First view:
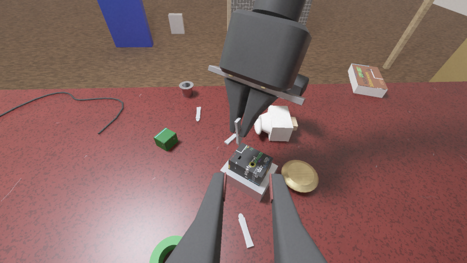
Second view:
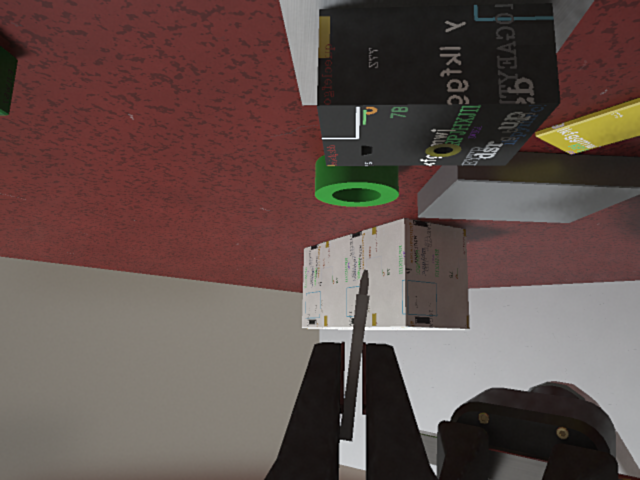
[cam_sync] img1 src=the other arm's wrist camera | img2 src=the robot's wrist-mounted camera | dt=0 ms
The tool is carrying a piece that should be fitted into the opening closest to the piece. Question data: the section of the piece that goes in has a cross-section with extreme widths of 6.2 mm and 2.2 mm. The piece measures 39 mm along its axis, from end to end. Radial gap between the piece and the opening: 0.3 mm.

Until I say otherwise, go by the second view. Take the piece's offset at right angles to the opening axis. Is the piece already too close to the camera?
No

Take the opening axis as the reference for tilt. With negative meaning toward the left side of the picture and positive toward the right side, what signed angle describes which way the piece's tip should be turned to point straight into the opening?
-6.7°
